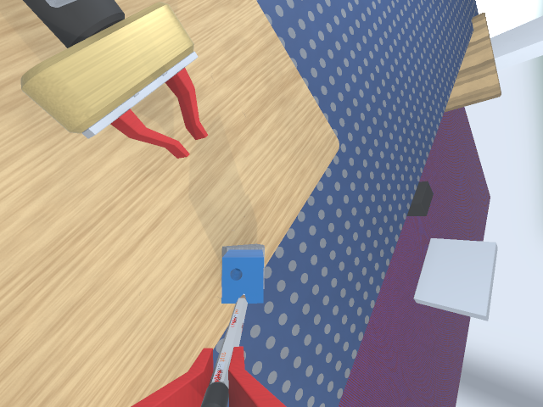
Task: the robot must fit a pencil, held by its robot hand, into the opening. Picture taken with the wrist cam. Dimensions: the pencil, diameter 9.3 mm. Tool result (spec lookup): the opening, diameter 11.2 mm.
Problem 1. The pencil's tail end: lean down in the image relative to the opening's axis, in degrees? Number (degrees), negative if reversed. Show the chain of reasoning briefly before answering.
Leading end at (244, 294)
50 mm back along its center line: (237, 320)
If it were straight, that would be at (240, 318)
The difference has a component of 2.0 px down in the image
At about 1.58 px/mm, that's 2.0 / 1.58 = 1.3 mm
Its tail end leans asin(1.3 / 50) = 1° that way, so its leading end points up in the image
Final answer: 1
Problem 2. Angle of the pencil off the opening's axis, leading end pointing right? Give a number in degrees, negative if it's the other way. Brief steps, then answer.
Leading end at (244, 294)
50 mm back along its center line: (237, 320)
If it were straight, that would be at (240, 318)
The difference has a component of 3.0 px left
At about 1.55 px/mm, that's 3.0 / 1.55 = 1.9 mm
Its tail end leans asin(1.9 / 50) = 2° that way, so its leading end points right
Final answer: 2
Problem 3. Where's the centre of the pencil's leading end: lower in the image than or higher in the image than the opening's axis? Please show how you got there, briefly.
Leading end at (244, 294), opening at (236, 274)
Gap along the axis ≈ 19.8 mm
Pushed straight in, it lands at (245, 287)
Its miss has a component of 13.4 px down in the image
Scale that way ≈ 1.09 px/mm
Offset = 13.4 / 1.09 = 12.3 mm
Final answer: lower
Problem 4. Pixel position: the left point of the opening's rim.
(230, 274)
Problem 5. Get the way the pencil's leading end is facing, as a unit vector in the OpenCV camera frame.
[-0.02, 0.03, 1.00]
